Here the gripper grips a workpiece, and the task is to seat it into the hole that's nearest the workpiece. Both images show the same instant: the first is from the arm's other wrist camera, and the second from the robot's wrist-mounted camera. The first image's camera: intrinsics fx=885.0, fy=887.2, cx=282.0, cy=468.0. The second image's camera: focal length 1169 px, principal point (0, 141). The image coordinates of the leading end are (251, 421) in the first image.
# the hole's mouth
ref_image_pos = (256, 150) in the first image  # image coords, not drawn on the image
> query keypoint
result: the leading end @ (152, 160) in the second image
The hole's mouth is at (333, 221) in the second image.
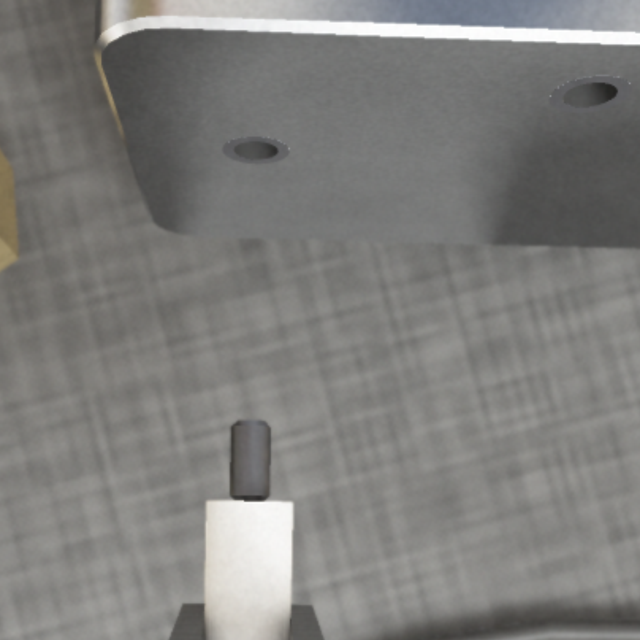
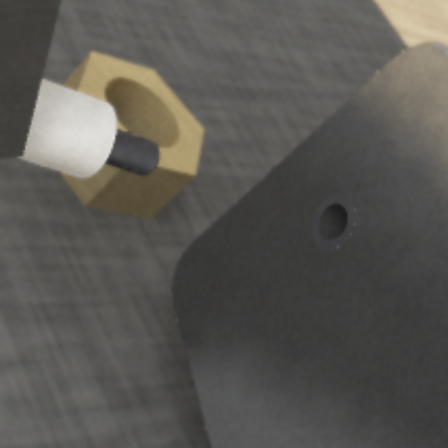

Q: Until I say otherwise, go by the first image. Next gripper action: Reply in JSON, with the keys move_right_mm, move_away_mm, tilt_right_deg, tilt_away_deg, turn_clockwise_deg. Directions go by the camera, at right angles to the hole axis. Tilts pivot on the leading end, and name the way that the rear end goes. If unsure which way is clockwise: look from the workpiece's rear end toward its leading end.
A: {"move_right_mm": 0.0, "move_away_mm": 0.0, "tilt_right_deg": 0, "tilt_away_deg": 0, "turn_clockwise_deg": 0}
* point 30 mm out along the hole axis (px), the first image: (252, 365)
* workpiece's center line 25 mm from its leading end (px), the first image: (247, 606)
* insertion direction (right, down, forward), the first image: [0.02, -1.00, 0.05]
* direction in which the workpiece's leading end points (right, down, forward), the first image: [0.02, -1.00, 0.05]
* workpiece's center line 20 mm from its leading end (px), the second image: (39, 121)
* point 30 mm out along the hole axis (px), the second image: (191, 173)
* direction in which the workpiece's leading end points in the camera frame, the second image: [0.84, 0.28, 0.46]
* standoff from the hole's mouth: 37.6 mm
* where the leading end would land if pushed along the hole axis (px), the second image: (333, 221)
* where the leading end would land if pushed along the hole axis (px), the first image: (255, 150)

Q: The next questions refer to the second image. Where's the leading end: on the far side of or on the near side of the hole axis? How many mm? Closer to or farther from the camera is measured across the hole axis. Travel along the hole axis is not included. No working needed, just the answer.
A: 0.0 mm

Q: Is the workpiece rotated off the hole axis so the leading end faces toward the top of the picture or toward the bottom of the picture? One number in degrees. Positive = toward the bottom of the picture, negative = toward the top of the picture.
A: 0
